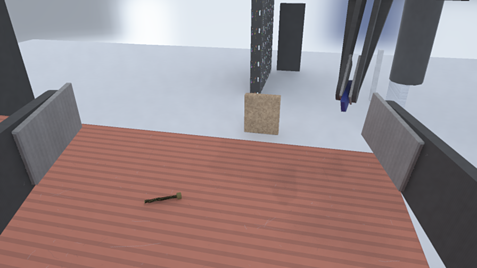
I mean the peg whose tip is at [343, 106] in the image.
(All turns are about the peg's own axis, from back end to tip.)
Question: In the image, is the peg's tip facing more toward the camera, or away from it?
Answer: toward
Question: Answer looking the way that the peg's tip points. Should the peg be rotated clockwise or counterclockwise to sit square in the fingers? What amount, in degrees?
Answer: counterclockwise, 9.3 degrees
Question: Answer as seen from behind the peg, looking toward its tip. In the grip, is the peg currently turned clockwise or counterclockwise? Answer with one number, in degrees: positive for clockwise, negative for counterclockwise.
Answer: +9.3
